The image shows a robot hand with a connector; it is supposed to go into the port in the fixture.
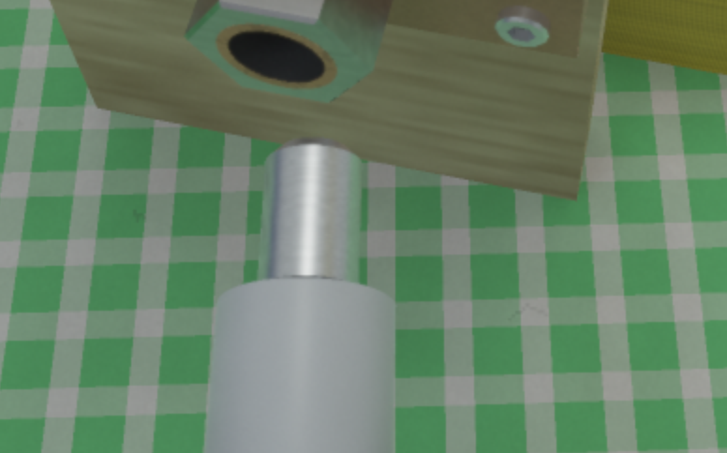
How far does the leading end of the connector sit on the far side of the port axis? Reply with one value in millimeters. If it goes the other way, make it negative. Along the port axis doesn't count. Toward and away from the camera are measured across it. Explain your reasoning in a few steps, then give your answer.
Tip at (314, 150), port at (276, 57)
Gap along the axis ≈ 6.7 mm
Pushed straight in, it lands at (333, 85)
Its miss has a component of 10.6 px farther from the camera
Scale that way ≈ 4.96 px/mm
Offset = 10.6 / 4.96 = 2.1 mm
=> 2.1

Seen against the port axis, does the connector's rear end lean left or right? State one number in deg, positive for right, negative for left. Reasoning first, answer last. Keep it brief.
Tip at (314, 150)
20 mm back along its center line: (303, 378)
If it were straight, that would be at (249, 369)
The difference has a component of 53.7 px right
At about 12.29 px/mm, that's 53.7 / 12.29 = 4.4 mm
Its rear end leans asin(4.4 / 20) = 13° that way, so its tip points left
=> 13

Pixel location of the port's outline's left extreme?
(227, 42)

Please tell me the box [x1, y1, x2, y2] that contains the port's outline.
[227, 30, 325, 82]

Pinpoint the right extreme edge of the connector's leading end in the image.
(347, 153)

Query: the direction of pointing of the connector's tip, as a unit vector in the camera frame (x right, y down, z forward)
[-0.01, -0.86, 0.52]
